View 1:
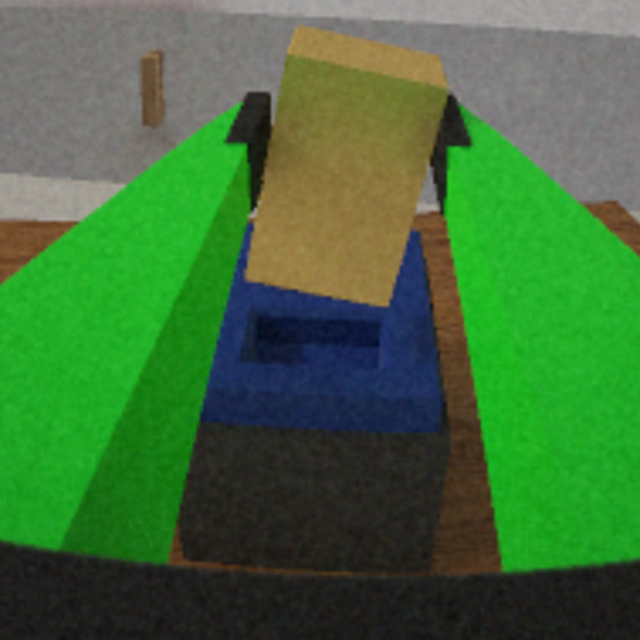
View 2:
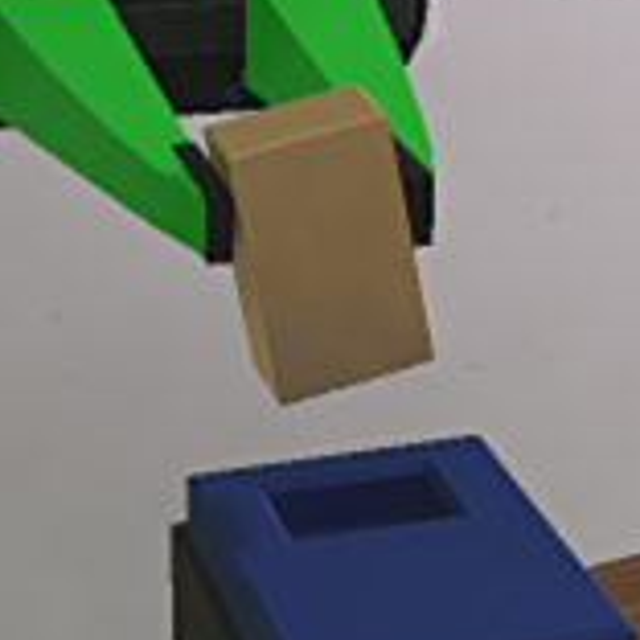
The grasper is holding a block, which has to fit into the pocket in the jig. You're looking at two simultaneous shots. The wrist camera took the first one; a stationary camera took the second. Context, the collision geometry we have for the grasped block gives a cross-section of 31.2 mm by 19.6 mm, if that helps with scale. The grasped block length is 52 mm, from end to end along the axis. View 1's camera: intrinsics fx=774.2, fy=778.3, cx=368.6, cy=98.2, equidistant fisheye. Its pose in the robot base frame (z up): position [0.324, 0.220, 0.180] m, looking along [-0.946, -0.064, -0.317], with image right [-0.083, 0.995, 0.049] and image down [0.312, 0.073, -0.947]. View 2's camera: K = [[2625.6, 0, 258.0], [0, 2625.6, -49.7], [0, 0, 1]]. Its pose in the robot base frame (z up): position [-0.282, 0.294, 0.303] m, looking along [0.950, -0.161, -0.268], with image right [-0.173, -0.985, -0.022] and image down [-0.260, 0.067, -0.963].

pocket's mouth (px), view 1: (317, 336)
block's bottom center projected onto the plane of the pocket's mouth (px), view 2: (345, 479)
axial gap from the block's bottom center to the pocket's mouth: 24.1 mm
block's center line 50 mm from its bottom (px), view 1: (367, 61)
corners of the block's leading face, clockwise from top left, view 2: (259, 369), (401, 326), (430, 361), (283, 406)
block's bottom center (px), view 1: (318, 272)
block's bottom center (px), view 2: (343, 365)
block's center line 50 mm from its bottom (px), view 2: (295, 127)
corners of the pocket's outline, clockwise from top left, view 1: (257, 309), (381, 315), (383, 364), (246, 357)
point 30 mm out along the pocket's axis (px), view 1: (319, 230)
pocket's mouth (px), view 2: (360, 498)
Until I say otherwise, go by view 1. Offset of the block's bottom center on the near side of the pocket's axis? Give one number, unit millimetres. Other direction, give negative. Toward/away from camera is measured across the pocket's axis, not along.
8.7
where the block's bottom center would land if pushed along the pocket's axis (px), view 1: (316, 357)
